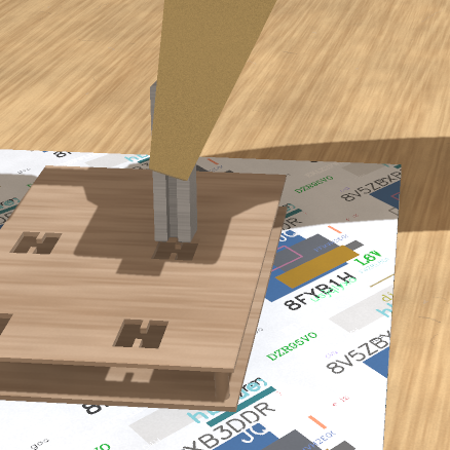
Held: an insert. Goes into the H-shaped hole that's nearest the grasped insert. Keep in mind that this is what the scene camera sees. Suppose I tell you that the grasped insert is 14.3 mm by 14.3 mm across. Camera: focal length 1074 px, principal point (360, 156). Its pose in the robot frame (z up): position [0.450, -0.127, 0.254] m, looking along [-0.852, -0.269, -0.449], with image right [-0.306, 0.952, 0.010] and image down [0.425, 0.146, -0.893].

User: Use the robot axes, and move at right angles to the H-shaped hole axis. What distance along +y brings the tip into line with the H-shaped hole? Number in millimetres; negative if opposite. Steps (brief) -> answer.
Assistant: Move right ≈ -0.6 mm, along [-0.48, 0.88, 0.00]
Move to the far side ≈ -5.9 mm, along [-0.88, -0.48, 0.00]
y: -0.6 × 0.88 + -5.9 × -0.48 = 2.3 mm
Final answer: 2.3
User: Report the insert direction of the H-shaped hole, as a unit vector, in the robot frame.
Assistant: [0.00, 0.00, -1.00]
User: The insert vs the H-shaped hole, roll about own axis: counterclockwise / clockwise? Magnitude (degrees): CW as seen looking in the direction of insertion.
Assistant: Counterclockwise, 1°
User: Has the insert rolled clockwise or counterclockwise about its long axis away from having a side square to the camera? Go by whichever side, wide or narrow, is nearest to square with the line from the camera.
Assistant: Clockwise
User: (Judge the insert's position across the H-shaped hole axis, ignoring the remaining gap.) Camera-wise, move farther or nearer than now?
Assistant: Nearer
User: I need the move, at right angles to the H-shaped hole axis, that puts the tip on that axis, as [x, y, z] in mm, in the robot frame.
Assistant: [5.5, 2.3, 0.0]
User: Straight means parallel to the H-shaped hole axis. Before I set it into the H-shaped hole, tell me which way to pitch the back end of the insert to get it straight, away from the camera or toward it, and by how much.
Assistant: Toward the camera by 9°
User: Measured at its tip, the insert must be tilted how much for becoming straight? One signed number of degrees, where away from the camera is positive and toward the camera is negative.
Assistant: +9°
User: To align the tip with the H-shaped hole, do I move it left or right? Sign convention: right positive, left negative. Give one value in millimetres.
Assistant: -0.6
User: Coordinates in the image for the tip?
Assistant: (176, 236)
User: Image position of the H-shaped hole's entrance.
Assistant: (176, 248)
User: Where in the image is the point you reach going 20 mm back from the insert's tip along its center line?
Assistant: (175, 189)
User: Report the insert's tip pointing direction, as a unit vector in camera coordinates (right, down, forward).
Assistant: [-0.02, 0.96, 0.29]
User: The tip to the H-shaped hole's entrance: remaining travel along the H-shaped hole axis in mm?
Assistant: 2.3 mm
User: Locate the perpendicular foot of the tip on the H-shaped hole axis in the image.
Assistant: (175, 243)
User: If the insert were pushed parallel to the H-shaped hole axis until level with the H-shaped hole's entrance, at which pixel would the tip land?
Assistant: (176, 241)
